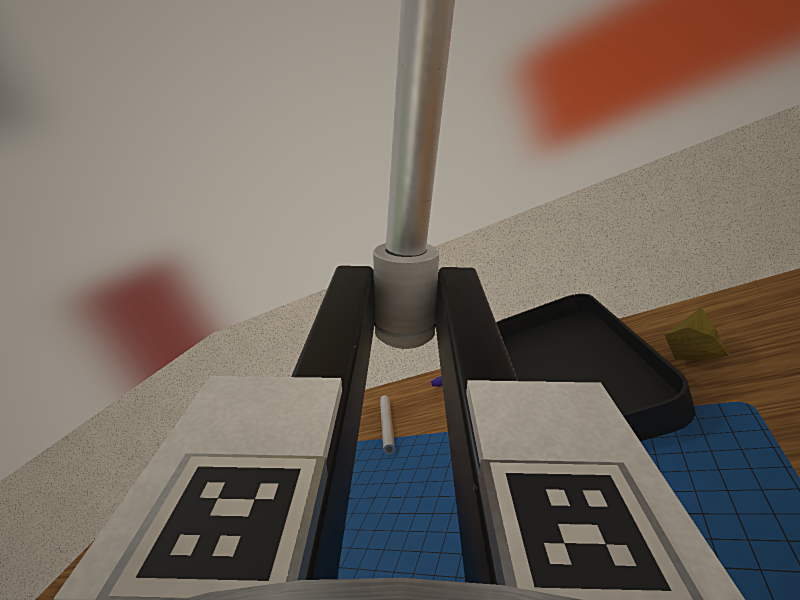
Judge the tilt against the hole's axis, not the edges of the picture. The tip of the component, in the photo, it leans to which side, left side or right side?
left
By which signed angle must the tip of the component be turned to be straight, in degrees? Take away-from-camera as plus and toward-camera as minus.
-4°
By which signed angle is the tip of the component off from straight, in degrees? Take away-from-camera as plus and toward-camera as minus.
+4°
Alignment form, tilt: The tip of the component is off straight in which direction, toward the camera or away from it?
The tip is off straight by 4° away from the camera.
